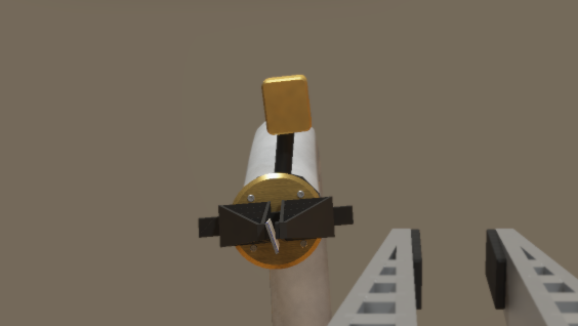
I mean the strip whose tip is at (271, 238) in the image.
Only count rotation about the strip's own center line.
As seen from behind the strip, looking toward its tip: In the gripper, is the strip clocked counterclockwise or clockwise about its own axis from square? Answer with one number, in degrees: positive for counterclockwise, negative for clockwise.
-16.3
